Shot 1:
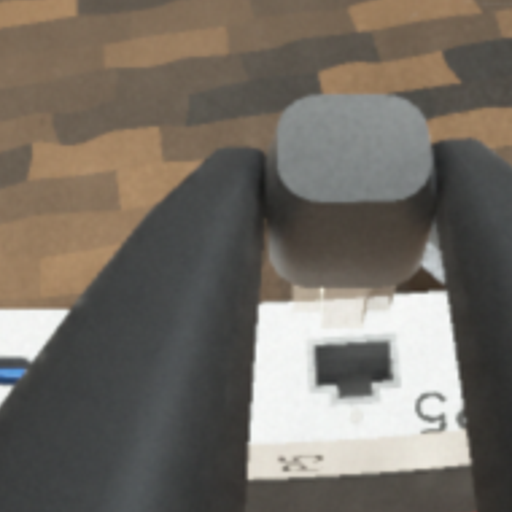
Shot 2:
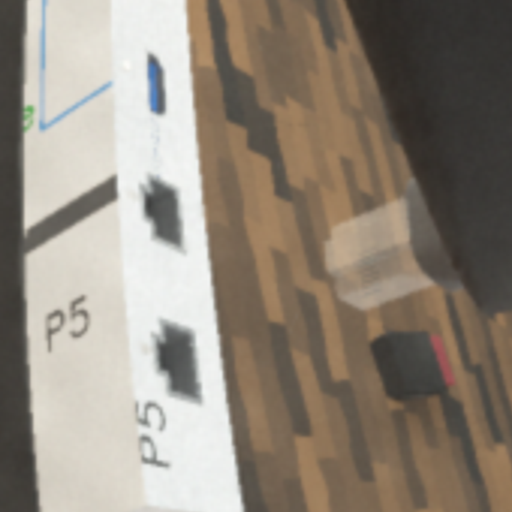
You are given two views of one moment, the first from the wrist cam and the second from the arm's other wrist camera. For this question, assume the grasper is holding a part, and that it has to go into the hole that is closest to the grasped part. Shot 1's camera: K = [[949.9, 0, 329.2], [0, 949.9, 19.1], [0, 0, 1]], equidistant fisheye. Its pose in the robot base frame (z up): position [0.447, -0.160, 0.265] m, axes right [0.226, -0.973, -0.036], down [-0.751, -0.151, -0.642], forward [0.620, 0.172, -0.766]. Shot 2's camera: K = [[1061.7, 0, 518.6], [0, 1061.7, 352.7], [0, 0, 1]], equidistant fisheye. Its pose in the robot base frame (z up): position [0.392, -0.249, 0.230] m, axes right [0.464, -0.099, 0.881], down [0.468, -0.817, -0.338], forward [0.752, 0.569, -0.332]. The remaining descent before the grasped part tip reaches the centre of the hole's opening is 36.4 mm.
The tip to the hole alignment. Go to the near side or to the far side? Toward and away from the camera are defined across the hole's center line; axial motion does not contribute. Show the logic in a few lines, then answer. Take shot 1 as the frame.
Shot 1: tip at [340, 287], hole at [353, 363]
Shot 2: tip at [345, 269], hole at [180, 361]
Let g be the gap along the axis, d the offset away from shot 1's camera, and s the offset to the right in shot 1
s ≈ -1.1 mm
In shot 1 it looks 9.3 mm out along the axis: 0.33 g + 0.94 d + 0.01 s = 9.3
In shot 2 it looks 28.1 mm out along the axis: 0.8 g + 0.52 d - 0.29 s = 28.1
Solving: g = 36.7 mm, d = -3.0 mm
Answer: far side

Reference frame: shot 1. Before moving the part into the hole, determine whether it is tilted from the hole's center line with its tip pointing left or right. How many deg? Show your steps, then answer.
Tip at [340, 287]
30 mm back along its center line: [352, 161]
If it were straight, that would be at [332, 157]
The difference has a component of 19.8 px right
At about 10.74 px/mm, that's 19.8 / 10.74 = 1.8 mm
Its rear end leans asin(1.8 / 30) = 3° that way, so its tip points left
Answer: 3° left

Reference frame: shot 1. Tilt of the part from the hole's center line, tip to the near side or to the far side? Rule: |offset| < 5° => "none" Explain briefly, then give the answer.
Tip at [340, 287]
30 mm back along its center line: [352, 161]
If it were straight, that would be at [332, 157]
The difference has a component of 5.1 px to the near side
At about 9.11 px/mm, that's 5.1 / 9.11 = 0.6 mm
Its rear end leans asin(0.6 / 30) = 1° that way, so its tip points to the far side
Answer: none

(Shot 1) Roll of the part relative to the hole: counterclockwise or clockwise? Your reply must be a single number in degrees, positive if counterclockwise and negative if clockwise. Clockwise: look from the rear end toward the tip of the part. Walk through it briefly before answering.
Across its tip, its midline runs from [292, 287] to [388, 286]
Matched to the hole, that would run from [292, 288] to [388, 285]
So it's rolled about 2° clockwise
Answer: -2
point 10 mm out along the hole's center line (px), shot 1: [352, 341]
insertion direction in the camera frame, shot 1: [0.04, 0.64, 0.77]
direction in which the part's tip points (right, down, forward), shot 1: [-0.03, 0.63, 0.78]
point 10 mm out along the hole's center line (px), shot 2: [225, 341]
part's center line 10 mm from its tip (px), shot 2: [401, 247]
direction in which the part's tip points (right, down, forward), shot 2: [-0.88, 0.29, 0.37]
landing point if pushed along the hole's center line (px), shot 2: [168, 351]
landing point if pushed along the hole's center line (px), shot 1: [346, 380]
